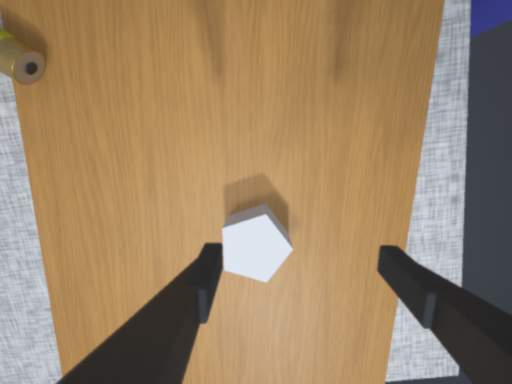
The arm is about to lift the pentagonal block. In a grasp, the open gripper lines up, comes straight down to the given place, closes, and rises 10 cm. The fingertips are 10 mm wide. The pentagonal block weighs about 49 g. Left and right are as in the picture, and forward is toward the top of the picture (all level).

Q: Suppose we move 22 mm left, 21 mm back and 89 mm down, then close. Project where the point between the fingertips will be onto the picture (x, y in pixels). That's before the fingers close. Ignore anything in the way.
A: (256, 230)

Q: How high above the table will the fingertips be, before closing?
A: 12 mm

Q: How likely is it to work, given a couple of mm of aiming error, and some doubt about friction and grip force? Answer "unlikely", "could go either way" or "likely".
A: likely
